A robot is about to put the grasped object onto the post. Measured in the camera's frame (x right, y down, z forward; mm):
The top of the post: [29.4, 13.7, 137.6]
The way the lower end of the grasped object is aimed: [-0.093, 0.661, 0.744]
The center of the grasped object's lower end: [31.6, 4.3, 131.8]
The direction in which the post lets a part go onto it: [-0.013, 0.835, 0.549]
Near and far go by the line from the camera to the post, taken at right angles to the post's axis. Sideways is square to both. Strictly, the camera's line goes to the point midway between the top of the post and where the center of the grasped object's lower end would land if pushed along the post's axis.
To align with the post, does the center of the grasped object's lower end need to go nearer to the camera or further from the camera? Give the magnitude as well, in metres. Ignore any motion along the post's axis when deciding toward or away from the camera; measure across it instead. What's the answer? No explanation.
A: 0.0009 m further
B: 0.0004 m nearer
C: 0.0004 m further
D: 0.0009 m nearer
D

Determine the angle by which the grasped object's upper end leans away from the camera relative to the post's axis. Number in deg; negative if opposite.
-13

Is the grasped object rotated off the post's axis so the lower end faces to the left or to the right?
Left

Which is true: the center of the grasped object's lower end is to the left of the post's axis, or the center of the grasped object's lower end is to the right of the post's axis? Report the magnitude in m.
0.0019 m right
